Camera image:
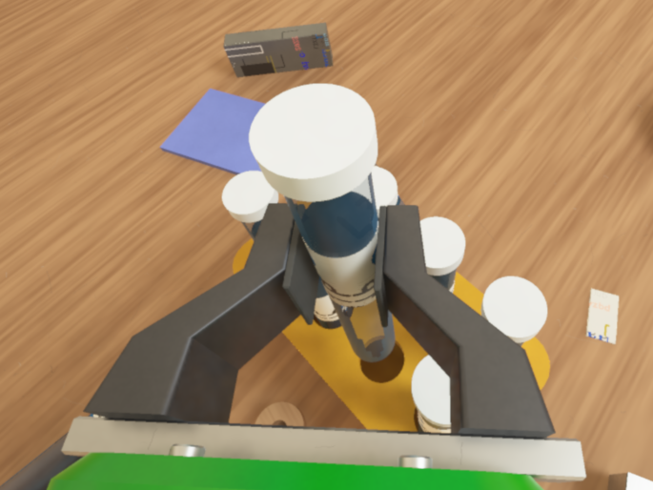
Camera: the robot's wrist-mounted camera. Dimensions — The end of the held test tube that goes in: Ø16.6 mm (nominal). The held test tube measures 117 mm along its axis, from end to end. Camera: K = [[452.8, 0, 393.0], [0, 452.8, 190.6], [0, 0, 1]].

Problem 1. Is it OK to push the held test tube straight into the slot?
No. Move the held test tube 1.7 mm up in the image. Then push it straight in.
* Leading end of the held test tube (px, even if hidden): [373, 339]
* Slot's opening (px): [381, 358]
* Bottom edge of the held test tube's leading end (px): [372, 360]
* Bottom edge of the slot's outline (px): [381, 383]
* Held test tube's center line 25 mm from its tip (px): [366, 317]
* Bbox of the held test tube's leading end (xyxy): [353, 319, 392, 360]
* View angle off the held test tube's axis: 17°
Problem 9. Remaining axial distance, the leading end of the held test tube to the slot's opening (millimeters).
Hard to tell when looking along the axis: probably 33 to 55 mm. A side view would settle it.
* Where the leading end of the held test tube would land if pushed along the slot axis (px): [380, 362]
